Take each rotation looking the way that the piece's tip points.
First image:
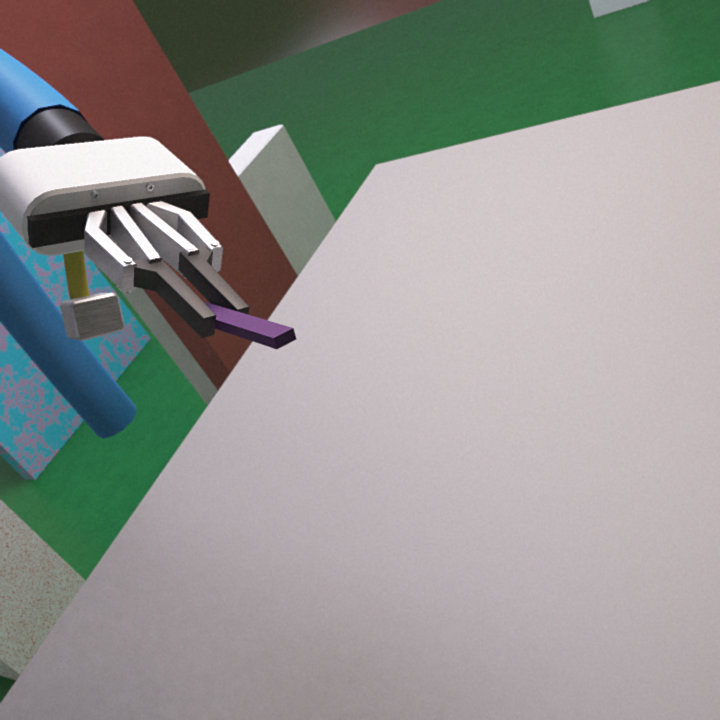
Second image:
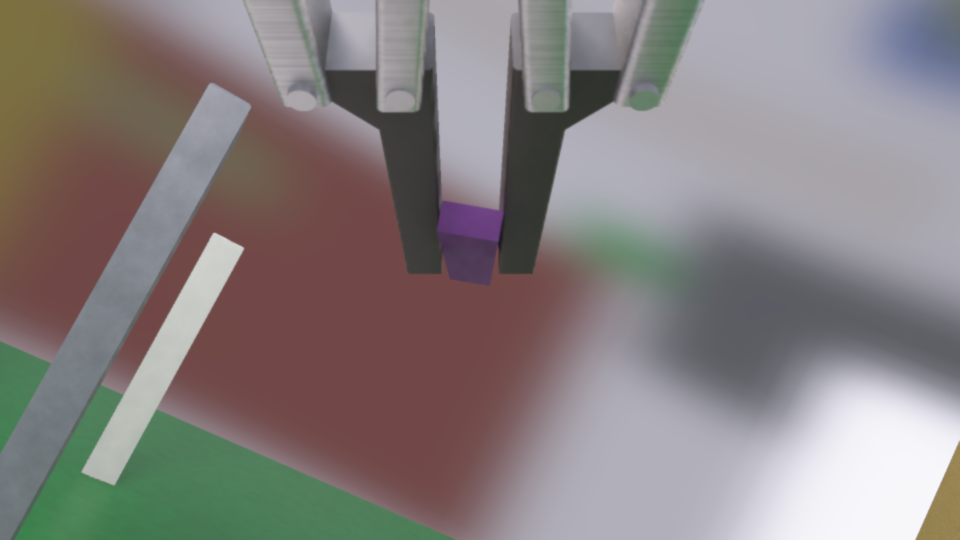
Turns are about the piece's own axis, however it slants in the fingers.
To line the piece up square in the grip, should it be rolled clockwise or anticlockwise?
anticlockwise
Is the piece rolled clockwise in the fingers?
yes
